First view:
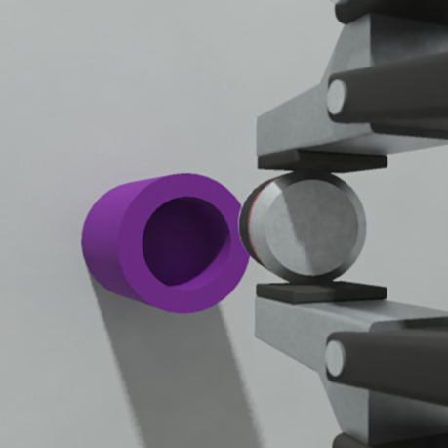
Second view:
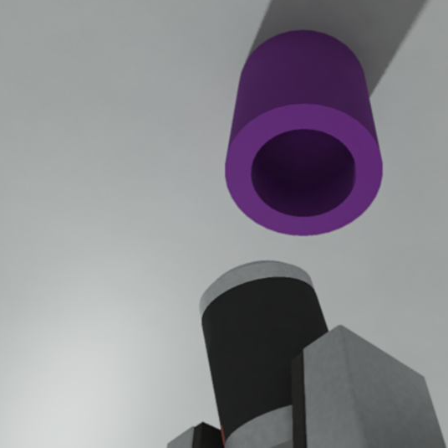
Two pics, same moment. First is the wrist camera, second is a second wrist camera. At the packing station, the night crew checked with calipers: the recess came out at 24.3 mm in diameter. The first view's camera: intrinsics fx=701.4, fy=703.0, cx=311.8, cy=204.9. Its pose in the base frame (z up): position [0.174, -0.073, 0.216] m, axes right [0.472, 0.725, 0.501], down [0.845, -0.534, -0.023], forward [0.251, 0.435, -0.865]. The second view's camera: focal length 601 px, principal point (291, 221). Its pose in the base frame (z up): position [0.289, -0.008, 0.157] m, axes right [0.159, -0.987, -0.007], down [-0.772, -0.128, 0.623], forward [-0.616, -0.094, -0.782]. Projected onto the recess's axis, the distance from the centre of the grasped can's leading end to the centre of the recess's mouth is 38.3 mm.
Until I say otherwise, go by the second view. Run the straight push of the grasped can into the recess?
Not yet. Swing the grasped can's back end 15° to the left and 12° toward the viewer, pivoting on its leading end. Move the grasped can 9 mm to the right and 1 mm away from the viewer. Then slide it straight in.
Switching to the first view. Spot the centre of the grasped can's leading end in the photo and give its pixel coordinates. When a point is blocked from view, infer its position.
(284, 224)
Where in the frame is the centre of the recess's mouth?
(187, 243)
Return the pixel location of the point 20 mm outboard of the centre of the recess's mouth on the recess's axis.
(217, 245)
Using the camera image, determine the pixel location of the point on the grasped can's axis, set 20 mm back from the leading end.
(299, 225)
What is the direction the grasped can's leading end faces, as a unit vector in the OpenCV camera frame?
[-0.19, 0.01, 0.98]
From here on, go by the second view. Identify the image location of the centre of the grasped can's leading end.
(254, 288)
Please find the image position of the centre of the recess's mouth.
(303, 175)
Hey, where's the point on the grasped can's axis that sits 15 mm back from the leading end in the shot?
(273, 364)
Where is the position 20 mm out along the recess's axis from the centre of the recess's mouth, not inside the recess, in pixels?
(304, 230)
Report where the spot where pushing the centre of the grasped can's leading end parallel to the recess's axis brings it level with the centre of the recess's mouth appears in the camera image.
(263, 169)
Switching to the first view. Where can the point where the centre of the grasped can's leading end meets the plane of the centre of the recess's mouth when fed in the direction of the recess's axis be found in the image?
(216, 224)
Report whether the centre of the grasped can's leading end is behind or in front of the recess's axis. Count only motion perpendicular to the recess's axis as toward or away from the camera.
behind
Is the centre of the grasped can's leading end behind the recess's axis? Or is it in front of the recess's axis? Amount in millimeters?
8 mm behind
